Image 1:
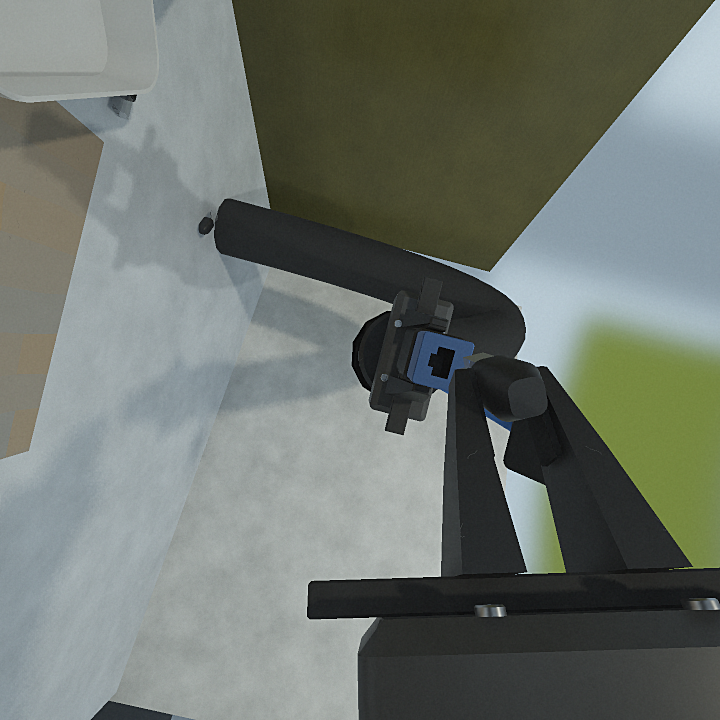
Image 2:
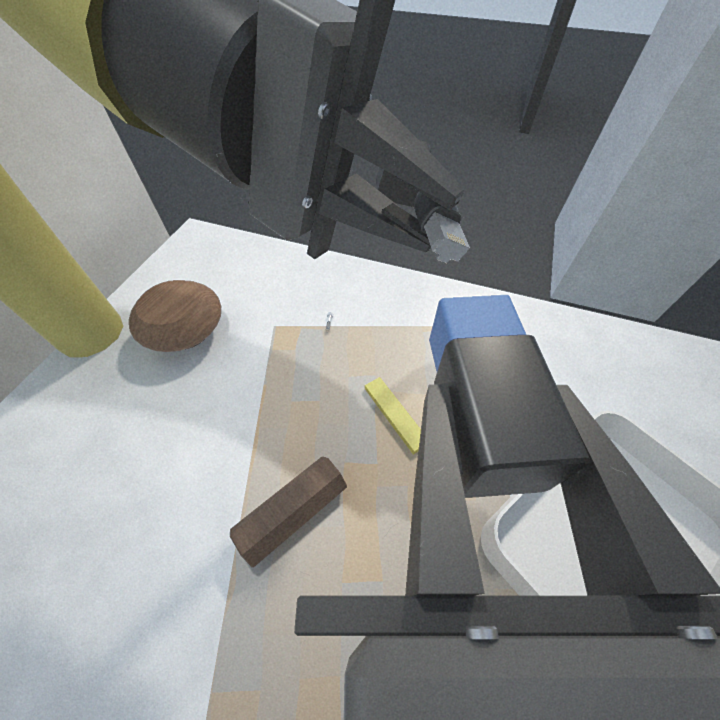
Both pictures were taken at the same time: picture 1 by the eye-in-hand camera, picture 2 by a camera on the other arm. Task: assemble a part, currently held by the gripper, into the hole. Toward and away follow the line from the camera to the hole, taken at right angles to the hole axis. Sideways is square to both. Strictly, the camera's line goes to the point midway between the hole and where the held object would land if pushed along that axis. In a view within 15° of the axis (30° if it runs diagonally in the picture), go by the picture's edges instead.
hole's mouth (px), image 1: [443, 362]
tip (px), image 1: [476, 372]
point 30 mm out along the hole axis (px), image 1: [464, 371]
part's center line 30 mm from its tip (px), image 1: [516, 392]
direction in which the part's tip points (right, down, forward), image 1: [0.00, -0.12, 0.99]
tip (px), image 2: [451, 250]
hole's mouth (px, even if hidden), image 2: [466, 319]
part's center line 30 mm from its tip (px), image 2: [432, 201]
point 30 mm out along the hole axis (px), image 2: [446, 257]
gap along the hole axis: 28.3 mm
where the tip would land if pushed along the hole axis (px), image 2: [472, 309]
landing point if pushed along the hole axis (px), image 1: [453, 364]
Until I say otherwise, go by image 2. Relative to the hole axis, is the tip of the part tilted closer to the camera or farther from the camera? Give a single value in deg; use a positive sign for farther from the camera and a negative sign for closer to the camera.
2
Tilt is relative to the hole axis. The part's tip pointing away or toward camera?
away
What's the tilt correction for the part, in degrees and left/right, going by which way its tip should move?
2° left
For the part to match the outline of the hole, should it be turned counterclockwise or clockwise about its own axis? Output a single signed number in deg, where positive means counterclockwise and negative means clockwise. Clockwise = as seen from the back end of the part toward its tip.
-28
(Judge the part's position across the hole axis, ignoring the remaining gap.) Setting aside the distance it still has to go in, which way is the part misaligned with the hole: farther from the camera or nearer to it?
Nearer
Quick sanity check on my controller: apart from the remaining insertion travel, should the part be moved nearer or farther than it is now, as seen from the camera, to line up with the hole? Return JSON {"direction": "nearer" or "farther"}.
{"direction": "farther"}
